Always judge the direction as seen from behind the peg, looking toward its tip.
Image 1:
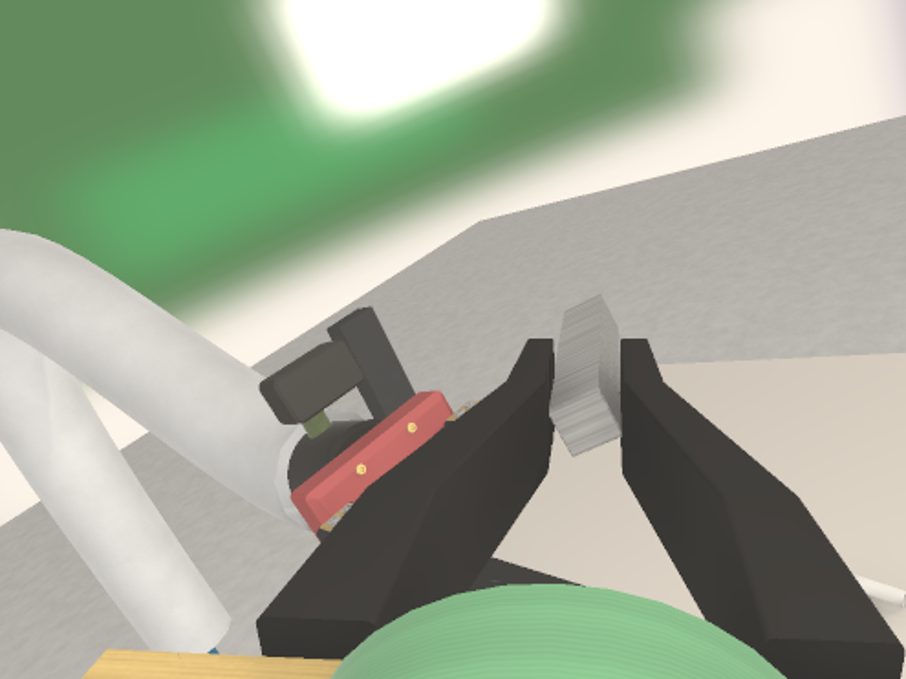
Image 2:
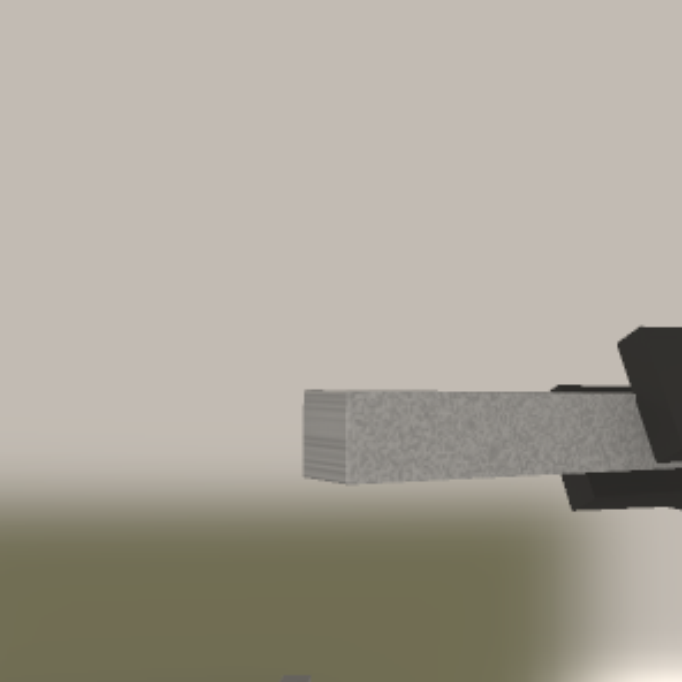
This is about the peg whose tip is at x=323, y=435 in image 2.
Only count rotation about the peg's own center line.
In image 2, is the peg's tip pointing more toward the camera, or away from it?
Toward
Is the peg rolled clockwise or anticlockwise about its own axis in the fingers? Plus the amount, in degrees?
26° anticlockwise
